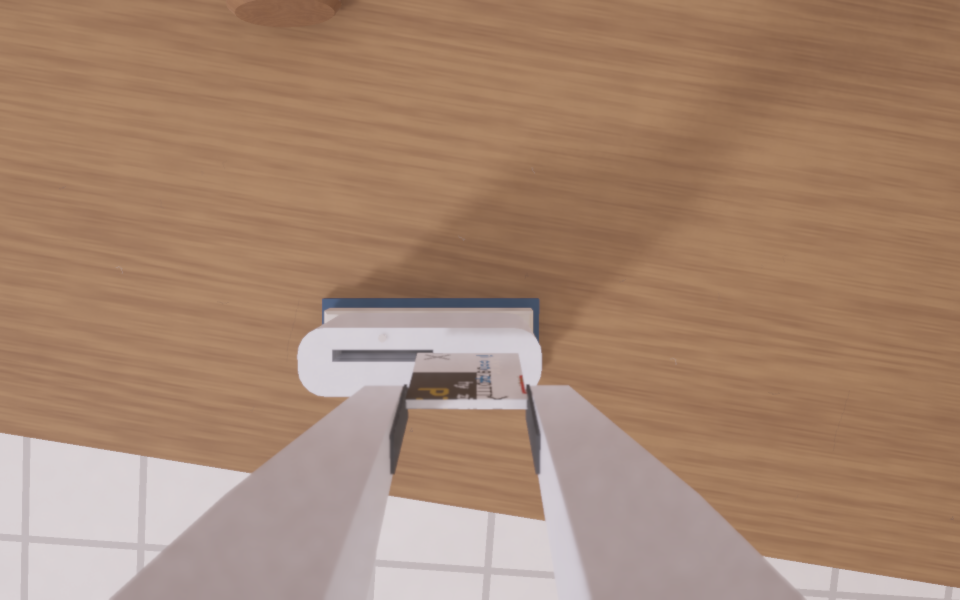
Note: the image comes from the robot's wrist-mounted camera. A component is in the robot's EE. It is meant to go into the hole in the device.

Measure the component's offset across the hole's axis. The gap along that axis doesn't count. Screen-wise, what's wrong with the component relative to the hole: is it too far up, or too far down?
It's too far up on the screen.

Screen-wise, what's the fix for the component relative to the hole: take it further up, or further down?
Take it further down on the screen.

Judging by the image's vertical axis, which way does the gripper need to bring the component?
Down

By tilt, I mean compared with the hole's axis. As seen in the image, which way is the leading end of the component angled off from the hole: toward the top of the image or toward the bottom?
top

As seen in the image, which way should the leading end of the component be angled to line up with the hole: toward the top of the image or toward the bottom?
bottom

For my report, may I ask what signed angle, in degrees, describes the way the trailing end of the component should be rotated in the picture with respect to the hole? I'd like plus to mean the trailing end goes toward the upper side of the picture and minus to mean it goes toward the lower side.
+7°

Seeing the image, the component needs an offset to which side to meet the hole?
The left

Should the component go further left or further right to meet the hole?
left
